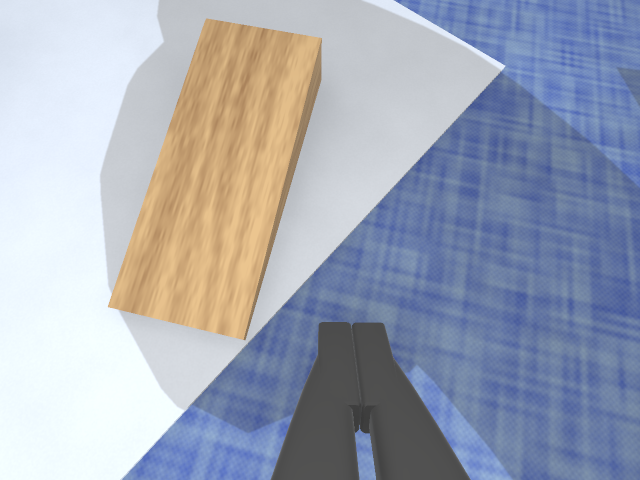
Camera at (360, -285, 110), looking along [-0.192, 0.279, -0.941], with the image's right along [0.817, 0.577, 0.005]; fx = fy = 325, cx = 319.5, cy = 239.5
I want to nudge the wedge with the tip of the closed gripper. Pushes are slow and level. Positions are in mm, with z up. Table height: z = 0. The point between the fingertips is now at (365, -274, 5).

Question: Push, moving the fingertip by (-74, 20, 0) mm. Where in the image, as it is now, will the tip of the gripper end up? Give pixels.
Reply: (214, 170)

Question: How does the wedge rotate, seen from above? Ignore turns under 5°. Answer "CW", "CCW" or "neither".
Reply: CW

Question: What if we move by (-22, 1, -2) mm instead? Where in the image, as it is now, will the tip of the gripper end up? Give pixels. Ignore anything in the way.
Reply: (296, 292)

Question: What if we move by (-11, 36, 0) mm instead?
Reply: (381, 229)

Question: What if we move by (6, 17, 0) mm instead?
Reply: (396, 302)
